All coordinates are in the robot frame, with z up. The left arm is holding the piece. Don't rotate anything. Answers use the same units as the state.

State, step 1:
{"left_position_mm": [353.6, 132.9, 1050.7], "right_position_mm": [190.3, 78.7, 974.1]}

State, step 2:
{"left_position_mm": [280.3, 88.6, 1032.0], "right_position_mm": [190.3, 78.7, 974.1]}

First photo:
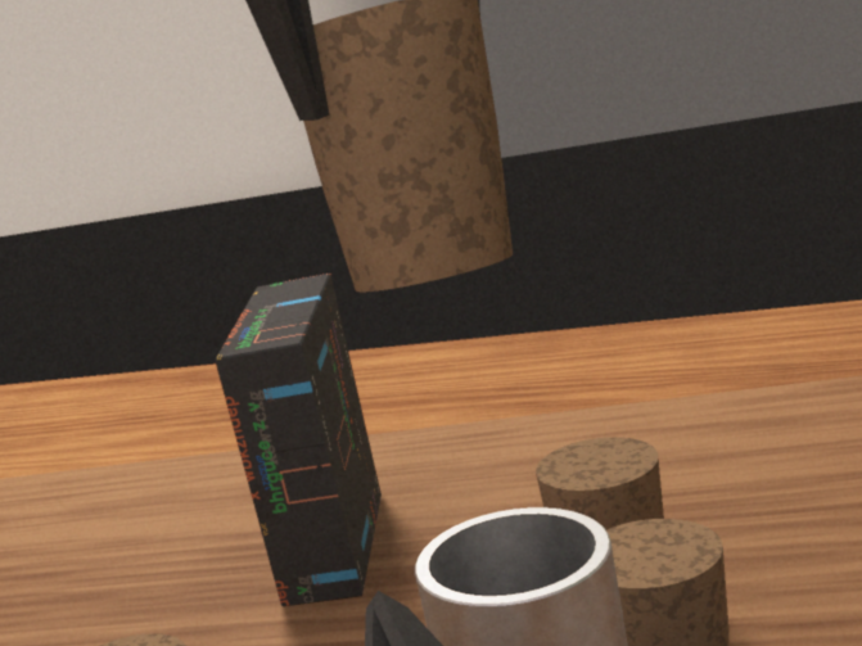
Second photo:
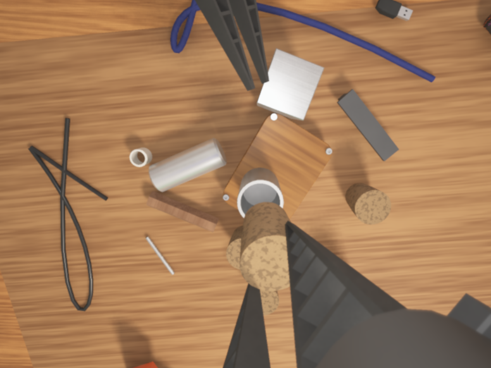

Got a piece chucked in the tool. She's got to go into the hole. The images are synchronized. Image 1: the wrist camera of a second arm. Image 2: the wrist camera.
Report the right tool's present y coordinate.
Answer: 78.7 mm

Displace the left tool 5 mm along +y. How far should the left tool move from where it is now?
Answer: [0.0, 5.0, 0.0]
